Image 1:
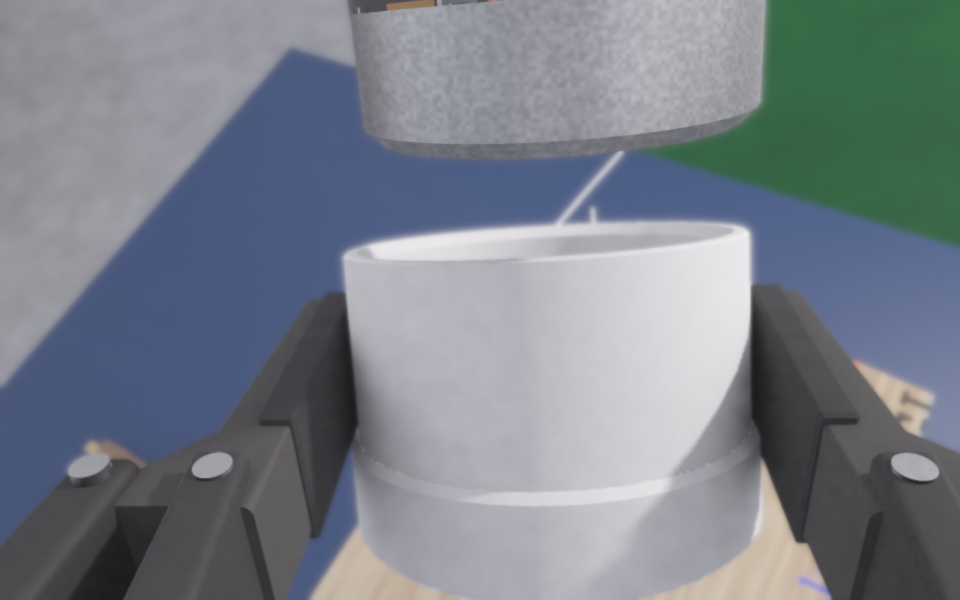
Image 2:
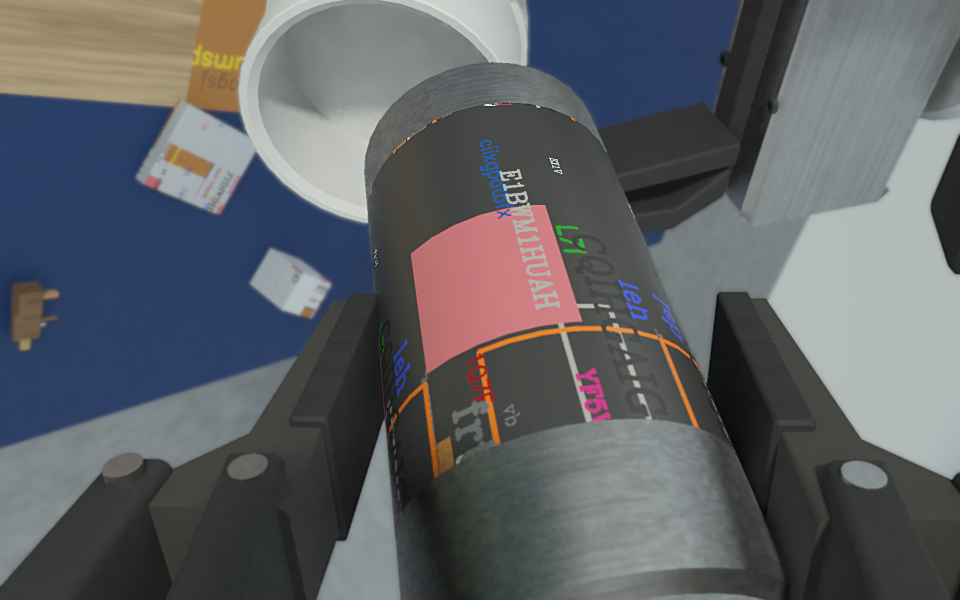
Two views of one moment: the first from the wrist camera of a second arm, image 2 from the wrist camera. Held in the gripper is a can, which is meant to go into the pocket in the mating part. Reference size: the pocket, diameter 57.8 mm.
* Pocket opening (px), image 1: (541, 238)
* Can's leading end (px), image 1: (556, 125)
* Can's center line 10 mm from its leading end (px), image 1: (553, 45)
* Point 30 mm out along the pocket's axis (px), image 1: (531, 53)
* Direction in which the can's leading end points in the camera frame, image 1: [0.08, 0.93, 0.35]
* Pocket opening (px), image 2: (379, 124)
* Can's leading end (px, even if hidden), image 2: (481, 162)
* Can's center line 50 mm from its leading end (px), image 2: (525, 339)
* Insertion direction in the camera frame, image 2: [0.05, -0.75, 0.66]
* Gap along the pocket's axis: 17 mm
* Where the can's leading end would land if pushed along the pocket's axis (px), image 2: (484, 116)
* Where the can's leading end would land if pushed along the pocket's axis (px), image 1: (563, 251)
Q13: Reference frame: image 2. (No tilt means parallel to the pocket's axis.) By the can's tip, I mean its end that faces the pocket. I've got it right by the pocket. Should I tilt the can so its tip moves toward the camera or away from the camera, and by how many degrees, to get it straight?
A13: Tip toward the camera, 2.3°
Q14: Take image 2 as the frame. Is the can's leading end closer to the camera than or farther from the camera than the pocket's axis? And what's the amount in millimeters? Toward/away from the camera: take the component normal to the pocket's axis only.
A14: Closer, 7 mm
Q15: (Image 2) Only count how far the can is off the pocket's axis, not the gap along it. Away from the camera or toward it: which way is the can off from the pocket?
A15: toward
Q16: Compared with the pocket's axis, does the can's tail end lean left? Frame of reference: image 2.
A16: No
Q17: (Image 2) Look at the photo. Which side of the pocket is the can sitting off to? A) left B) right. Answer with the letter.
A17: B
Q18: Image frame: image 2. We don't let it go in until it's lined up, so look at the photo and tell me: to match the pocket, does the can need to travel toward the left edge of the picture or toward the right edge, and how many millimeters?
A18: Toward the left edge, 24 mm
